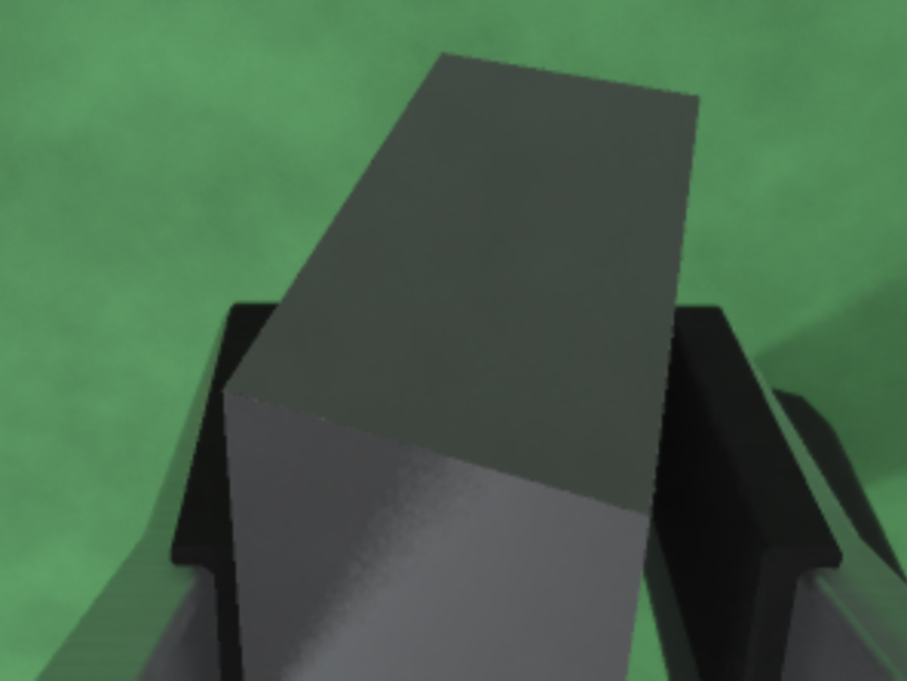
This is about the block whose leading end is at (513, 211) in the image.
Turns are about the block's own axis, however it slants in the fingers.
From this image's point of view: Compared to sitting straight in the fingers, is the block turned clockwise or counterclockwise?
Clockwise
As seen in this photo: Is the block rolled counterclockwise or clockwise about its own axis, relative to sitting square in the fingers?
Clockwise
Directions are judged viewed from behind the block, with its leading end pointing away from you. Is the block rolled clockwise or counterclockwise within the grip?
Counterclockwise
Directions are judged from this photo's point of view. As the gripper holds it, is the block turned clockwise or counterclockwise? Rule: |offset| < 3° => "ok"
Clockwise
